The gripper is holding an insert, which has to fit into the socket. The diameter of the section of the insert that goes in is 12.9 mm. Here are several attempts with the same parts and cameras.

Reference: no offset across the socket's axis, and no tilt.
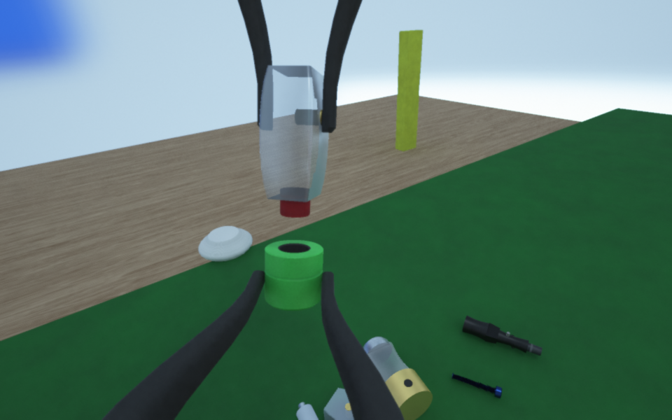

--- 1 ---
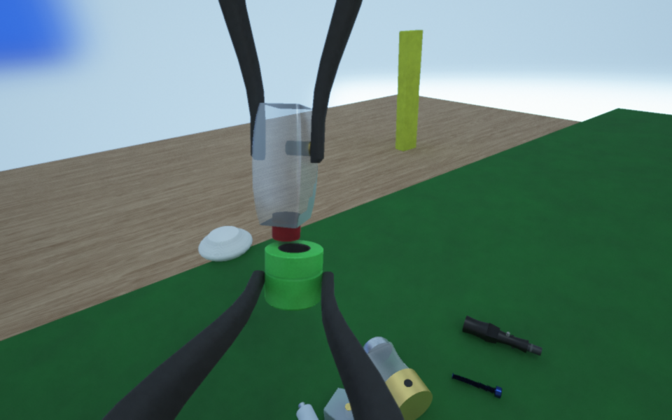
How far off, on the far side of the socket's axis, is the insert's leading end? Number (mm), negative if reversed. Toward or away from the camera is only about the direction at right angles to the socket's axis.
8
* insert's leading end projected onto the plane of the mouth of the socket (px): x=286, y=242
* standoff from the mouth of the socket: 2 mm

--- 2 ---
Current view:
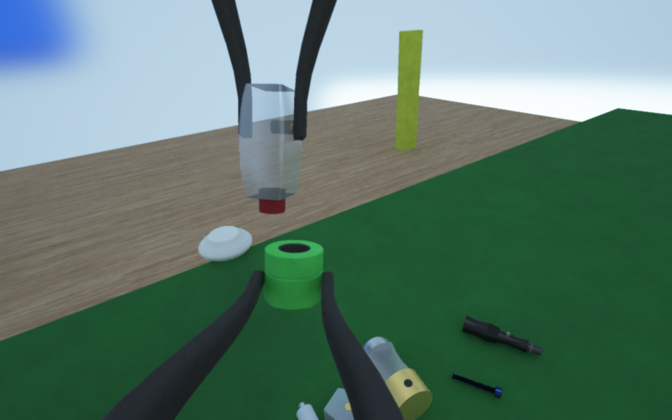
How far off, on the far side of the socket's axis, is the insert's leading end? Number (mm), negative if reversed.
23
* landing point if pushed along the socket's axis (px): x=272, y=233
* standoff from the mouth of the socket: 11 mm

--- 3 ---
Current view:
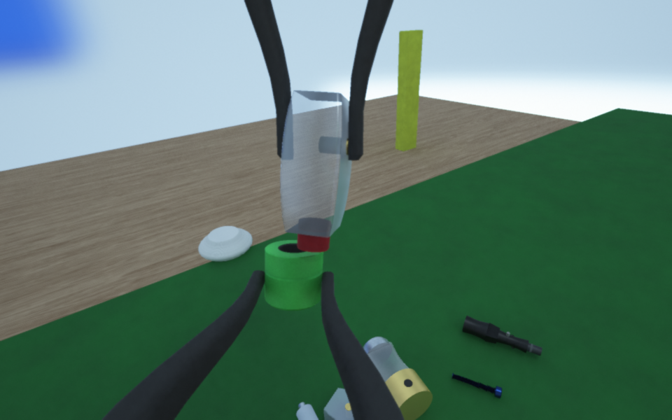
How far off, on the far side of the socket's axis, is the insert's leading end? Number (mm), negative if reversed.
-14
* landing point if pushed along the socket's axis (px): x=312, y=258
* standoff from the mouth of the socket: 4 mm

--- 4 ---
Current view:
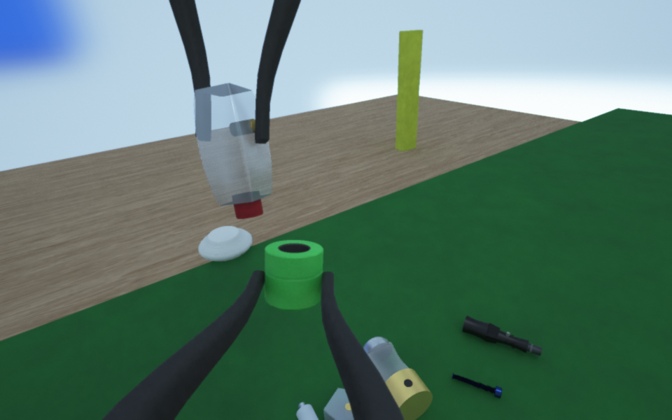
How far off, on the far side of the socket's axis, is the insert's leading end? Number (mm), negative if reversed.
19
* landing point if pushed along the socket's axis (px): x=250, y=236
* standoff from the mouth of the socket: 10 mm

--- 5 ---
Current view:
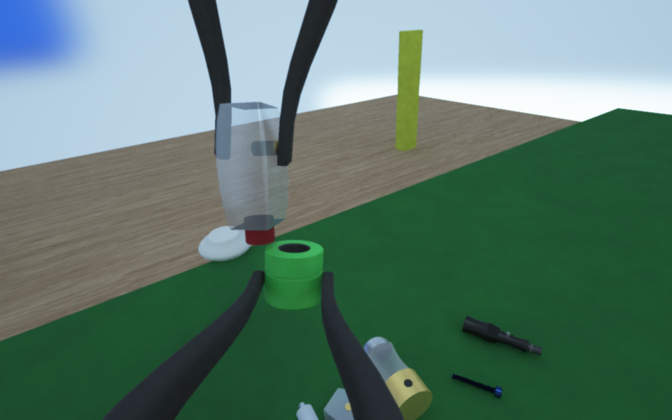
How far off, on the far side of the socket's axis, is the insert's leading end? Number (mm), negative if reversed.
5
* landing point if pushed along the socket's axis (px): x=260, y=244
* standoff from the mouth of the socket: 1 mm

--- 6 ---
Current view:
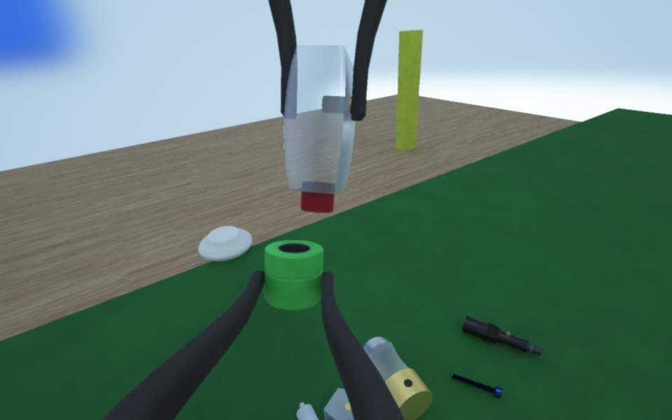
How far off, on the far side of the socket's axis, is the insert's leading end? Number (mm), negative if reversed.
-13
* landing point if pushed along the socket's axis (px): x=315, y=258
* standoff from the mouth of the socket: 20 mm

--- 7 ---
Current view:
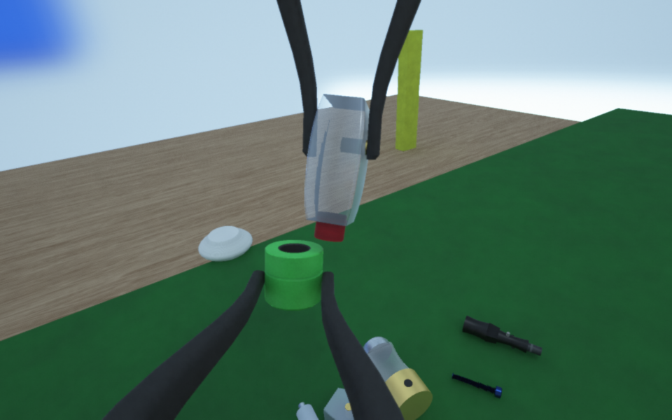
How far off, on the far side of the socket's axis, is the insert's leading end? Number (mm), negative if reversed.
-2
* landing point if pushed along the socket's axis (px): x=328, y=250
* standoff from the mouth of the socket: 5 mm
